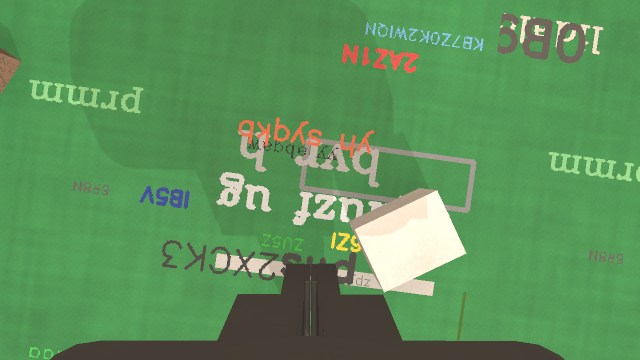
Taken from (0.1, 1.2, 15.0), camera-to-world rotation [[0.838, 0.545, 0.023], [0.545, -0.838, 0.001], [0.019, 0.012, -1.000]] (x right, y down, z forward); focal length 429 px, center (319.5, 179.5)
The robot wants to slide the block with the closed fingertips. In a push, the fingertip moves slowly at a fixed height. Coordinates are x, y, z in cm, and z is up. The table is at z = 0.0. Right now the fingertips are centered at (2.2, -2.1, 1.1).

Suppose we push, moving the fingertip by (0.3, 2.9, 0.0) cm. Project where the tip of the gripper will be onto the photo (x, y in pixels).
(365, 226)

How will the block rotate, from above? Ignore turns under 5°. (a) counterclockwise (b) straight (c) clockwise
c

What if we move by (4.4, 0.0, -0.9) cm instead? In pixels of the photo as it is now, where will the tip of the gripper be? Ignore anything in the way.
(416, 357)

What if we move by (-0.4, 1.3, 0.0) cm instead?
(323, 255)
